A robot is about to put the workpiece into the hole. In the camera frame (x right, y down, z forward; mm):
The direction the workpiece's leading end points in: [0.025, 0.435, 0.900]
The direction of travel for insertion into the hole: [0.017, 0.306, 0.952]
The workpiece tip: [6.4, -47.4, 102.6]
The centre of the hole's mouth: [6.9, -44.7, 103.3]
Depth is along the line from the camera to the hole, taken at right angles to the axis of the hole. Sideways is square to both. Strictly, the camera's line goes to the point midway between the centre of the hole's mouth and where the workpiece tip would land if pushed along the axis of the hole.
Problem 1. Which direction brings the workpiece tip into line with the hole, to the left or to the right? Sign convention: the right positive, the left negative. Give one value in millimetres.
0.6
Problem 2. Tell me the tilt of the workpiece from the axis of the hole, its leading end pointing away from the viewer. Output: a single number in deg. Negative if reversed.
-8
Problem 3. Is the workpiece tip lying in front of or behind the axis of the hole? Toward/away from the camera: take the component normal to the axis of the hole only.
behind
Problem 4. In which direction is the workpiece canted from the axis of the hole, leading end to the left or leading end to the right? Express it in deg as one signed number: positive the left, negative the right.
-1
